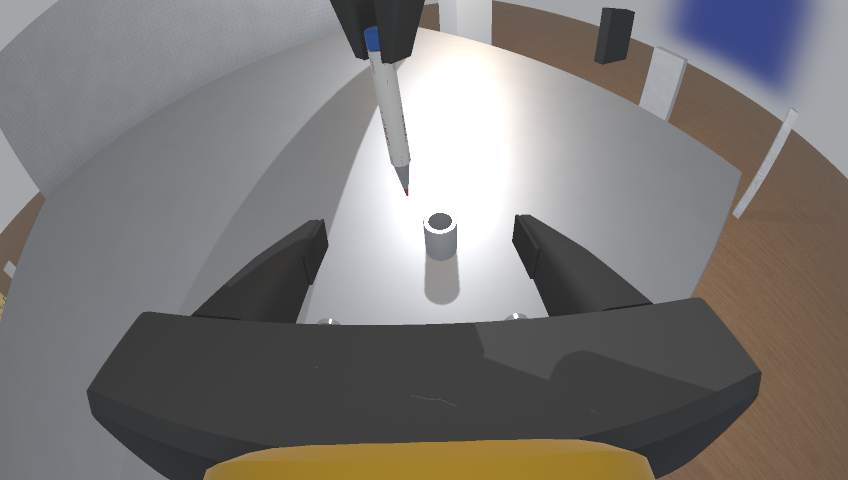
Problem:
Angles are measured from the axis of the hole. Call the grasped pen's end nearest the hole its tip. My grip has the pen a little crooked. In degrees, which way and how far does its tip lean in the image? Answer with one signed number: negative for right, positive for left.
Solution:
-2°
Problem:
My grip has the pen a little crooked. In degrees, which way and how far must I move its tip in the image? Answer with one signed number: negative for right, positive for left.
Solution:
2°
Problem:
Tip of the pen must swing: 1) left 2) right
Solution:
1
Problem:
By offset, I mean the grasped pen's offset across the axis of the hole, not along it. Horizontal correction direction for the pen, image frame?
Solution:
right
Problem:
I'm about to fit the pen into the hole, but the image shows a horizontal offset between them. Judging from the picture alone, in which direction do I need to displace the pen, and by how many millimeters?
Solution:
Right, 18 mm.
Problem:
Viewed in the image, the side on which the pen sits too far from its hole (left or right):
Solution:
Left
